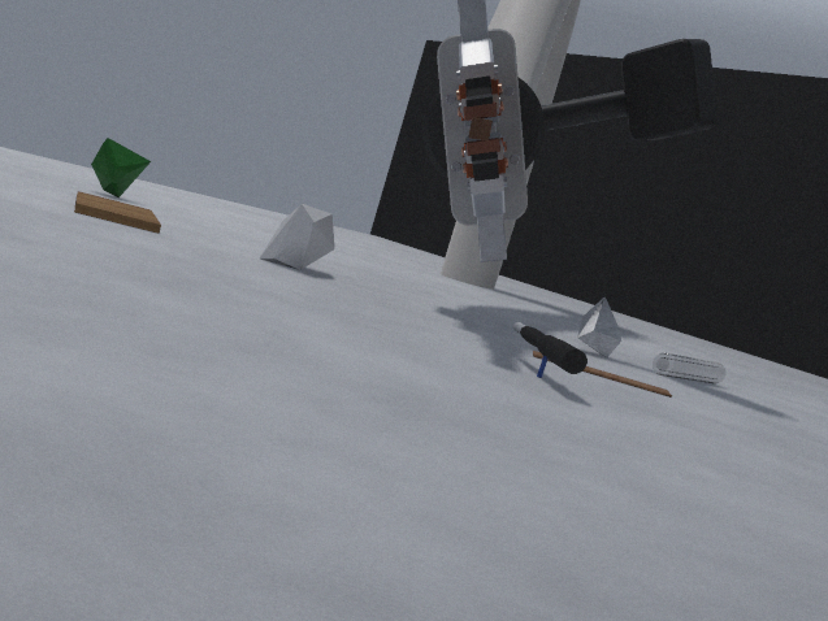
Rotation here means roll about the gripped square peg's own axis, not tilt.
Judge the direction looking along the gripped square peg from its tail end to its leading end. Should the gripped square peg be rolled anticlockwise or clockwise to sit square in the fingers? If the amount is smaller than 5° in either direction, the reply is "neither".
clockwise

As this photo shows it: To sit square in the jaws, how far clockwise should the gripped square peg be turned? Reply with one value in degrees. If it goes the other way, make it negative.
-16

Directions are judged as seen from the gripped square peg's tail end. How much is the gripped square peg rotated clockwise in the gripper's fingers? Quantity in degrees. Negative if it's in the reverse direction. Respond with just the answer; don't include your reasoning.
-16

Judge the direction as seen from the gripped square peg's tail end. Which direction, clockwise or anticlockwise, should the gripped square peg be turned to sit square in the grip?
clockwise
